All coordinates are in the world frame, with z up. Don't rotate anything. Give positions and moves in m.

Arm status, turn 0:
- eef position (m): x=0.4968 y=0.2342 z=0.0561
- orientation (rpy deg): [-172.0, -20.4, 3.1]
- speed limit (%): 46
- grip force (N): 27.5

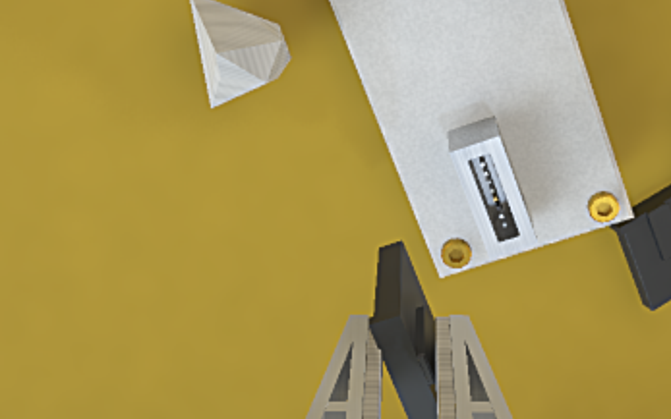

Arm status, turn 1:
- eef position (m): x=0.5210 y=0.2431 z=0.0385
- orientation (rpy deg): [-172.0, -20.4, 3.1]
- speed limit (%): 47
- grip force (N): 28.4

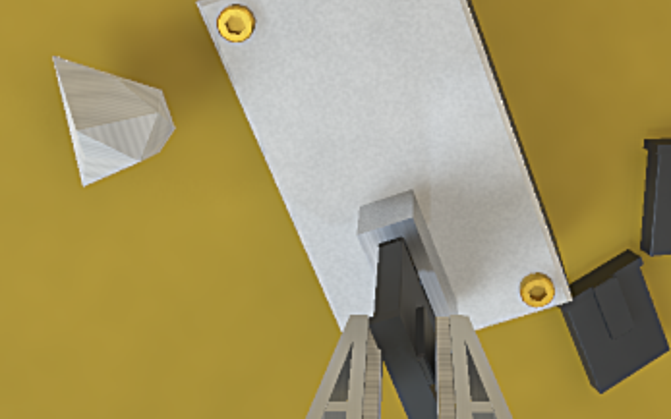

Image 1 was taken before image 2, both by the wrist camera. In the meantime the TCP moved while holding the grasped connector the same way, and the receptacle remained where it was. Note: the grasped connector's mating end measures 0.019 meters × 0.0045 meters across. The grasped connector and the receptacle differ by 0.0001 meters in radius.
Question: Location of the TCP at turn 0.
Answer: x=0.4968 y=0.2342 z=0.0561
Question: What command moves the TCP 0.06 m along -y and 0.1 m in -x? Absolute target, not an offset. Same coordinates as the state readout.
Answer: x=0.4210 y=0.1831 z=0.0385
